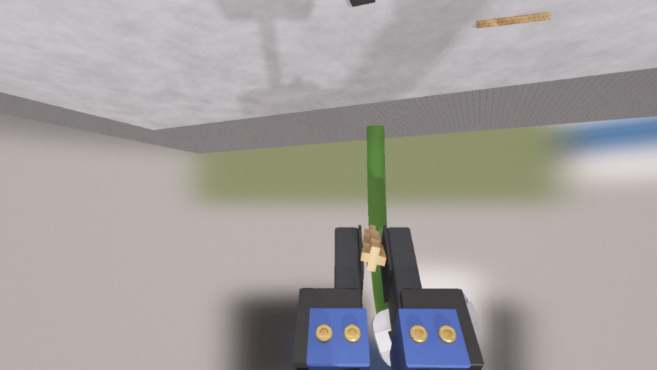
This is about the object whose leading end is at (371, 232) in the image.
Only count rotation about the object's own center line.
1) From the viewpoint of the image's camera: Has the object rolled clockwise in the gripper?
Yes
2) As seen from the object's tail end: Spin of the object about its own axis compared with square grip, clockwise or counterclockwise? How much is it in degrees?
Clockwise, 12°
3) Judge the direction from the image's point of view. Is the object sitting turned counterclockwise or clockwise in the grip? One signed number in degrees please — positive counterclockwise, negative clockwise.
-12
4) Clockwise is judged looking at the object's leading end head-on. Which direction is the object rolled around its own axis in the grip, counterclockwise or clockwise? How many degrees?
Counterclockwise, 12°
